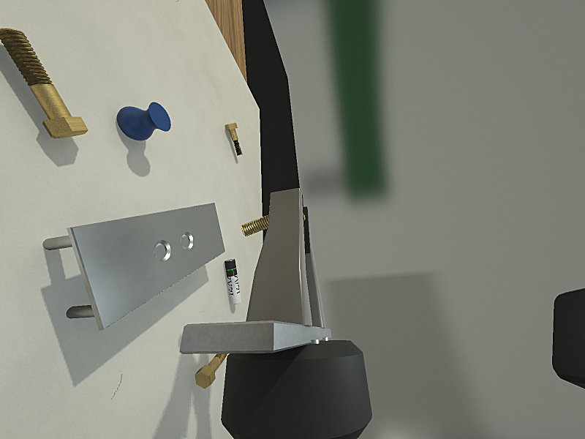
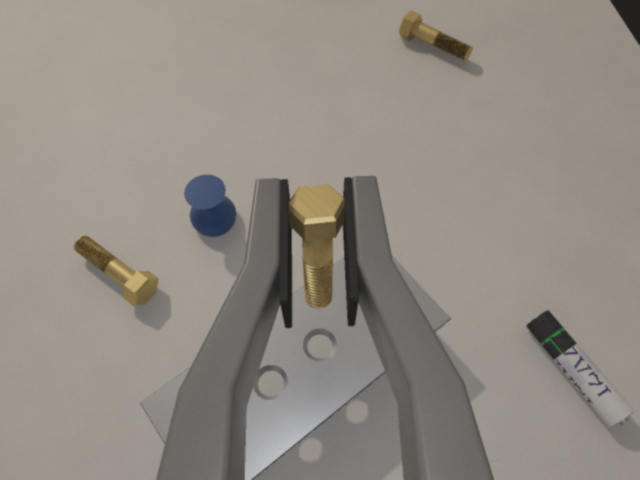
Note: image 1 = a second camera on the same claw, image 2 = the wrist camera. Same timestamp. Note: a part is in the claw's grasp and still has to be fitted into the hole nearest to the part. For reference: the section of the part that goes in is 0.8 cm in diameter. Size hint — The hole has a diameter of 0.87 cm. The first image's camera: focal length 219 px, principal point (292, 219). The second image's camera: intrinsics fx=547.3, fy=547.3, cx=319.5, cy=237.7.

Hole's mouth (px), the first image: (187, 240)
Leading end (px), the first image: (243, 230)
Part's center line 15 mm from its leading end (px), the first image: (266, 222)
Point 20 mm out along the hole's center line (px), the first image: (214, 237)
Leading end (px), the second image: (318, 297)
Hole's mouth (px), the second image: (319, 344)
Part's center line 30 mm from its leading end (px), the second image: (317, 224)
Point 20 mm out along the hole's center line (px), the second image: (319, 326)
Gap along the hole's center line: 39.6 mm
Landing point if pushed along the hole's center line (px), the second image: (319, 340)
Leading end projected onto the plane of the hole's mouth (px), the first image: (187, 238)
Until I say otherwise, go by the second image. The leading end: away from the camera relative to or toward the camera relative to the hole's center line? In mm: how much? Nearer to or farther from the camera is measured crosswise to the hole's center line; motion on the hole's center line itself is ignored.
Away, 1.7 mm
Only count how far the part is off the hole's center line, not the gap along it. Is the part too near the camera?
No
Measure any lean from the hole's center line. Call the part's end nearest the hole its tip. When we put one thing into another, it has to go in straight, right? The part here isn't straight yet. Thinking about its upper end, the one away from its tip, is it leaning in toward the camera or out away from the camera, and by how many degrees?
Out away from the camera, 14.5 degrees.
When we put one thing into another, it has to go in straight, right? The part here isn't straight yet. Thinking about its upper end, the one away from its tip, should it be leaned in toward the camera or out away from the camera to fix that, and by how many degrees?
In toward the camera, 14.5 degrees.
